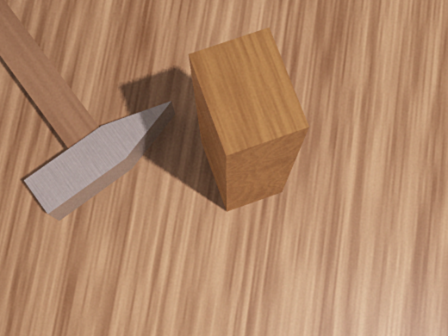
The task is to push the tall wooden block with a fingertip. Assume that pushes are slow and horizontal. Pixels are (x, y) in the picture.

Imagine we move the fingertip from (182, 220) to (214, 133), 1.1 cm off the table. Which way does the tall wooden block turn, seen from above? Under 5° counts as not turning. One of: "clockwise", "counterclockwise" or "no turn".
clockwise
